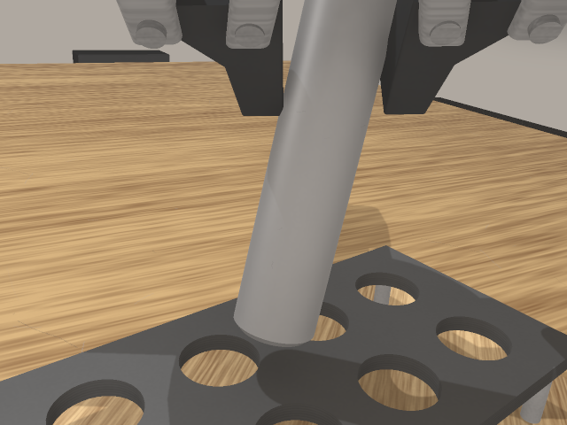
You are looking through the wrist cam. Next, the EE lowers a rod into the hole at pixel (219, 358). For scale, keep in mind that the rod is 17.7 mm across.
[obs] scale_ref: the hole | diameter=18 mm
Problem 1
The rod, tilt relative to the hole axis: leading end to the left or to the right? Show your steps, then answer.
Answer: Leading end at (272, 330)
50 mm back along its center line: (328, 98)
If it were straight, that would be at (286, 96)
The difference has a component of 47.0 px to the right
At about 5.29 px/mm, that's 47.0 / 5.29 = 8.9 mm
Its tail end leans asin(8.9 / 50) = 10° that way, so its leading end points to the left
Answer: left
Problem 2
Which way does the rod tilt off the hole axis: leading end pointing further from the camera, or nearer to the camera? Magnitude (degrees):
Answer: 11 degrees nearer
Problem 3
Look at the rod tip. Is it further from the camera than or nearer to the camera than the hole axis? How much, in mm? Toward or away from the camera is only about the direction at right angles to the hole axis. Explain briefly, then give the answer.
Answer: Leading end at (272, 330), hole at (219, 358)
Gap along the axis ≈ 9.0 mm
Pushed straight in, it lands at (270, 364)
Its miss has a component of 4.7 px nearer to the camera
Scale that way ≈ 2.9 px/mm
Offset = 4.7 / 2.9 = 1.6 mm
Answer: 1.6 mm nearer
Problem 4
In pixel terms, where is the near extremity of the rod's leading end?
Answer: (275, 345)
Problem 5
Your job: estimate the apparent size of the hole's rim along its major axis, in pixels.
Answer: 81
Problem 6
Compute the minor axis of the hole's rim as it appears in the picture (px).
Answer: 51
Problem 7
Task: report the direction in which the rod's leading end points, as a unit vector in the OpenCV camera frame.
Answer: [-0.22, 0.96, 0.19]
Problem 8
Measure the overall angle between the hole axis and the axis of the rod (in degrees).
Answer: 15
